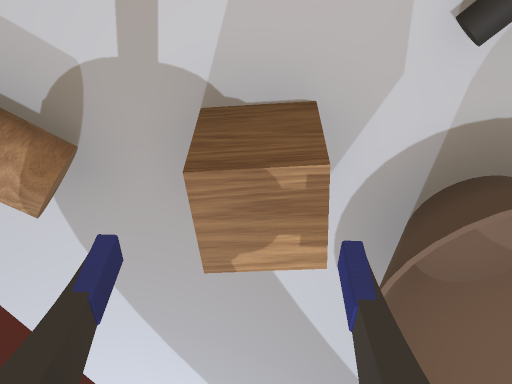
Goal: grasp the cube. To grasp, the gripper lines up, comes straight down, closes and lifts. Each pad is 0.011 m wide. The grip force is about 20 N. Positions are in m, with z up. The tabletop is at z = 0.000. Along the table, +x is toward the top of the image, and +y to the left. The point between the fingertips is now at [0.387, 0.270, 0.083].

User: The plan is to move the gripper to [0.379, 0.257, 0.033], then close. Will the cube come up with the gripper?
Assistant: Yes.

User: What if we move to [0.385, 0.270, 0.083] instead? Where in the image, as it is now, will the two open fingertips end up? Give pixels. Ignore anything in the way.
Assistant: [122, 252] and [338, 257]

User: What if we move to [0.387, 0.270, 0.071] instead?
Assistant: [129, 226] and [335, 231]

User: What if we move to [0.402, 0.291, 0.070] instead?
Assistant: [67, 194] and [282, 199]

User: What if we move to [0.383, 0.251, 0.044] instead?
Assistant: [187, 194] and [367, 198]

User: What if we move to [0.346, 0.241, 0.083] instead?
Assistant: [206, 318] and [396, 323]

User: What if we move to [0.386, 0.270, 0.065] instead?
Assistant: [133, 219] and [332, 224]
